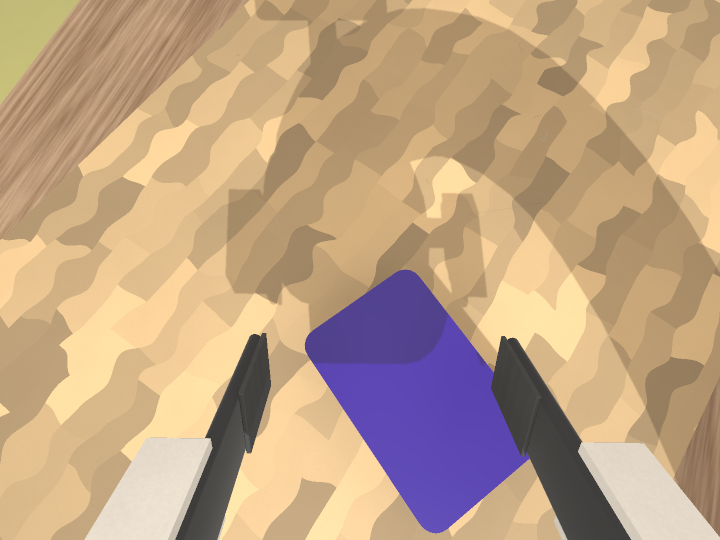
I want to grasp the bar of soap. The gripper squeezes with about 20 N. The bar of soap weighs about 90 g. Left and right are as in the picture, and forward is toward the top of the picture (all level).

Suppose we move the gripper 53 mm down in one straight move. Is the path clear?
No.

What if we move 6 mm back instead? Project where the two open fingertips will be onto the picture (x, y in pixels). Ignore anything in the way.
(267, 379) and (497, 382)

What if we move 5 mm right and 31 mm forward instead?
(288, 274) and (502, 277)

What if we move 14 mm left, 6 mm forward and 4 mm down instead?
(233, 343) and (451, 346)

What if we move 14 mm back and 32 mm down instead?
(283, 396) and (471, 398)

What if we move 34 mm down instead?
(285, 363) and (468, 365)

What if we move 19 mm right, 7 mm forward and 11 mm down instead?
(326, 341) and (532, 344)

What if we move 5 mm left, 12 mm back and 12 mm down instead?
(260, 393) and (475, 396)
